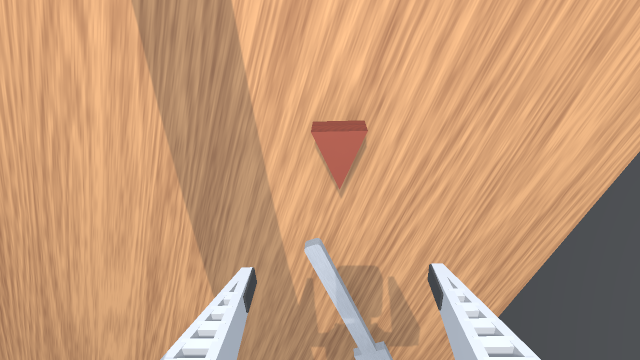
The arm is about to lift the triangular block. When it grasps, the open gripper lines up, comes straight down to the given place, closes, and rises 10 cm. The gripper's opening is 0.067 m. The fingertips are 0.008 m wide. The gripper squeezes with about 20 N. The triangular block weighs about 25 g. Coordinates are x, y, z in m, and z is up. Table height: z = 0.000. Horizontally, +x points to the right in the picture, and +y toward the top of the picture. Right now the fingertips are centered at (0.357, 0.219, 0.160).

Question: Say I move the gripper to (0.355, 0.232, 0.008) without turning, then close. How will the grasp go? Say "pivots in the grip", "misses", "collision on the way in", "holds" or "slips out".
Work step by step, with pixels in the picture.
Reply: Open fingertips: (293, 126) and (377, 122)
Their height above the table: 0.008 m
Way in: clear.
The fingers overlap it by 0.020 m from their tips.
Width at the pads: 0.041 m
Once gripped, the pads press on it head-on.
Weight: about 25 g
Center of mass: (339, 145), 0.016 m horizontally from the middle of where it's gripped
The pads can hold that.
Answer: holds
